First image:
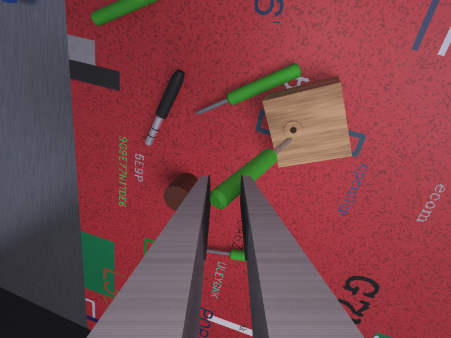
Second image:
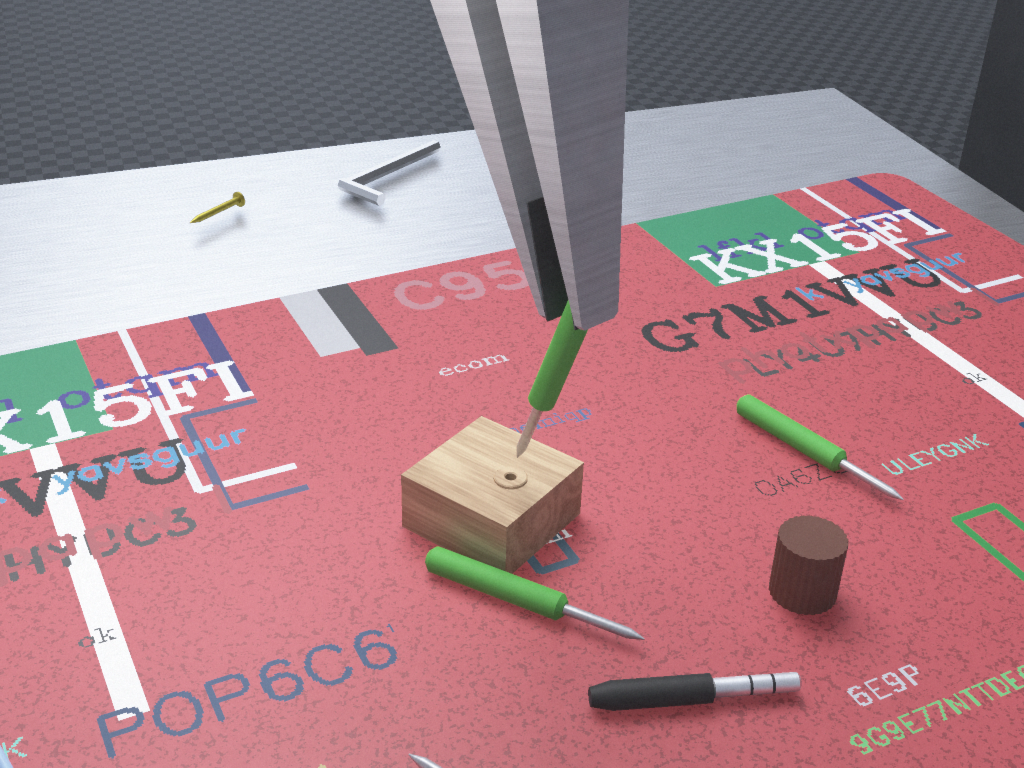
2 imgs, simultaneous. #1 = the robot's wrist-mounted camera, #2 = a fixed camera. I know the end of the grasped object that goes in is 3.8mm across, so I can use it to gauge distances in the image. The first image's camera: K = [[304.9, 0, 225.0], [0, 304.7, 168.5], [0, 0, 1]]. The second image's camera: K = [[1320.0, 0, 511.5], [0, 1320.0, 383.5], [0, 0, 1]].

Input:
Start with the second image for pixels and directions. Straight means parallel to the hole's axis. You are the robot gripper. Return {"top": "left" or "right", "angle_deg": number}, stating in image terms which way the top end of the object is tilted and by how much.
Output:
{"top": "right", "angle_deg": 14.0}
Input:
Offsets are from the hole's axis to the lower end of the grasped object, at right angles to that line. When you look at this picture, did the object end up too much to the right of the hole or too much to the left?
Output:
right
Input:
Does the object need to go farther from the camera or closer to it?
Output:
Closer to the camera, by 1.7 mm.
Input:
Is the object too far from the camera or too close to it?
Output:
Too far from the camera, by 1.7 mm.
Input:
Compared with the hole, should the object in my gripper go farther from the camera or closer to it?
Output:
It should go closer to the camera.
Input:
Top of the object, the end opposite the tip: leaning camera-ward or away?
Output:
Camera-ward
